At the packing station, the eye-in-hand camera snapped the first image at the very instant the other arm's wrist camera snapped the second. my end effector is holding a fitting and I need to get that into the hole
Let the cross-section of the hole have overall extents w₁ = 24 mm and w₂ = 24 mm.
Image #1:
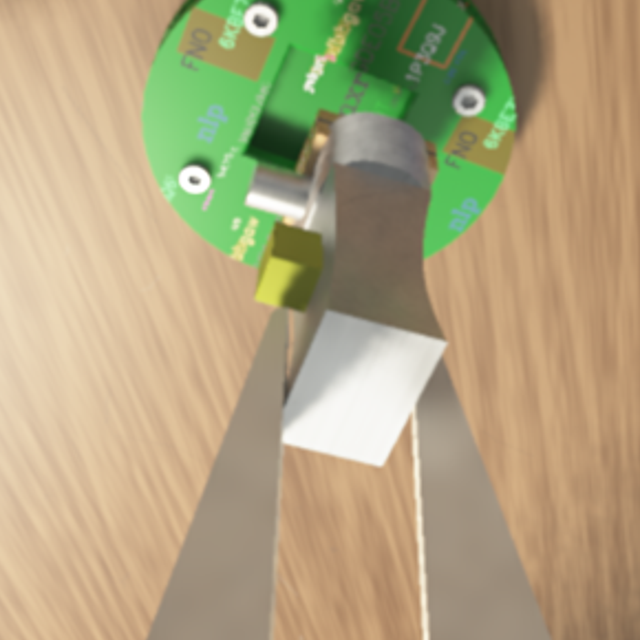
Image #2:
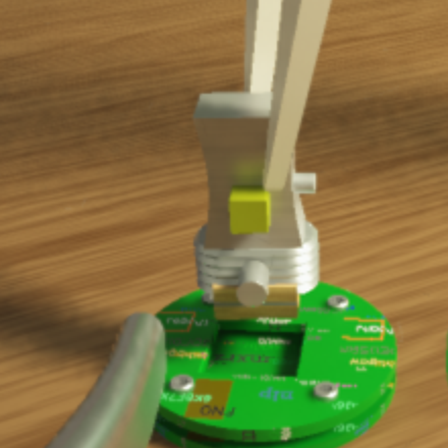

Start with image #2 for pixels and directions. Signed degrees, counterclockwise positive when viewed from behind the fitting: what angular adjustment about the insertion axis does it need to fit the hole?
-4.5
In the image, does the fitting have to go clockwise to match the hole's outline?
Yes.
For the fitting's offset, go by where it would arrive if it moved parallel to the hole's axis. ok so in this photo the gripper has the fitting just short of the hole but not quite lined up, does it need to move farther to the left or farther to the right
farther to the left
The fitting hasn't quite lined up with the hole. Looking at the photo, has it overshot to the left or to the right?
It has overshot to the right.
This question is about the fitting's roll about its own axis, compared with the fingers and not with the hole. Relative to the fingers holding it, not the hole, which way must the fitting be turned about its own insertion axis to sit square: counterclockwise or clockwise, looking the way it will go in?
Counterclockwise
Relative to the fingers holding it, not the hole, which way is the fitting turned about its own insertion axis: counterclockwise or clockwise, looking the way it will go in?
Clockwise
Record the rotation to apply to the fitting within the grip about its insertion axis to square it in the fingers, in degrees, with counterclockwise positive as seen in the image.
+18.9°
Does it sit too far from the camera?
Yes.
